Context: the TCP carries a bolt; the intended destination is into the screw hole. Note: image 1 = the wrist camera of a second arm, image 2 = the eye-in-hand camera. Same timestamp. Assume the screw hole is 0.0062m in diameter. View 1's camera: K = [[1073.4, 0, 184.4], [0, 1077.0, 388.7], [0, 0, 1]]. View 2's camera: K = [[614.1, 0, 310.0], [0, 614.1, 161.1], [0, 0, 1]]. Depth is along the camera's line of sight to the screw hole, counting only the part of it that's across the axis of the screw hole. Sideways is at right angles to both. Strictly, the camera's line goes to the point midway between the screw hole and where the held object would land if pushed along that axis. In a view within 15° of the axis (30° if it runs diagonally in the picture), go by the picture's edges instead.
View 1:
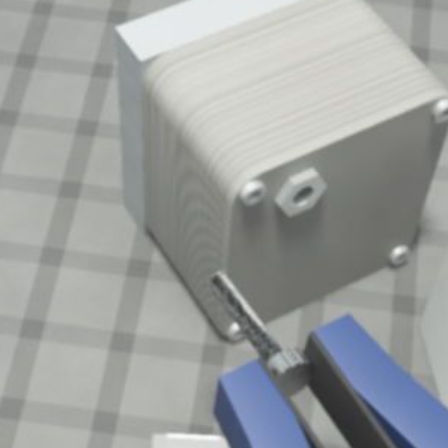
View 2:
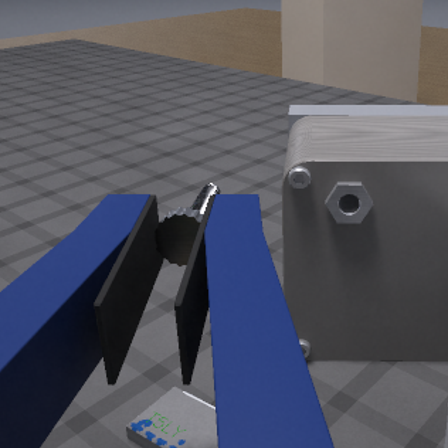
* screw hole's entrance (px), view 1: [303, 196]
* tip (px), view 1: [216, 278]
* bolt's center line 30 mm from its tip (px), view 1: [284, 371]
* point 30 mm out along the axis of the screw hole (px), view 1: [369, 280]
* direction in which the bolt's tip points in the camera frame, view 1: [-0.47, -0.72, 0.52]
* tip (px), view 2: [211, 192]
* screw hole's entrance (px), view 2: [349, 204]
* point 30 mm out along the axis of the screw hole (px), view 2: [354, 253]
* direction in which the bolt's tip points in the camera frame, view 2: [0.04, -0.26, 0.96]
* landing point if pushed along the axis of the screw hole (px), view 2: [222, 166]
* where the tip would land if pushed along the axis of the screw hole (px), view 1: [176, 220]
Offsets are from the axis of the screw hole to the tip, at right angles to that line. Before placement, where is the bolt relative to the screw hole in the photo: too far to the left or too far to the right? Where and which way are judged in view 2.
It's too far to the left.
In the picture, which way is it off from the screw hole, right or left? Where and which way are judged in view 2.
left
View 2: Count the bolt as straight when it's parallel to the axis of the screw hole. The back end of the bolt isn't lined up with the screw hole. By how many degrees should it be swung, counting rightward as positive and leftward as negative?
+2°
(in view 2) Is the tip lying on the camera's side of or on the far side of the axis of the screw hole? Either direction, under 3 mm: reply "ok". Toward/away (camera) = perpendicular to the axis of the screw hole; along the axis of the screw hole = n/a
camera's side
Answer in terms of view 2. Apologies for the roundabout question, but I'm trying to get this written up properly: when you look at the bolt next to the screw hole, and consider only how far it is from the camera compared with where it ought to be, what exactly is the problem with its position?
It's too close to the camera
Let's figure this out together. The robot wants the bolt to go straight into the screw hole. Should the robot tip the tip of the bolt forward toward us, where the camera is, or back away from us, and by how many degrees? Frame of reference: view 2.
Forward toward us, 5 degrees.
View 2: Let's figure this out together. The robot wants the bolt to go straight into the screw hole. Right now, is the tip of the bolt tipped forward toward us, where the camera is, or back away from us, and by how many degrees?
Back away from us, 5 degrees.
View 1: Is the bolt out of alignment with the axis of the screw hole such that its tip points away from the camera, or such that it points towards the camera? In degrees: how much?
away, 5 degrees
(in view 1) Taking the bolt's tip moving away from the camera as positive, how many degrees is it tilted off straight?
5°
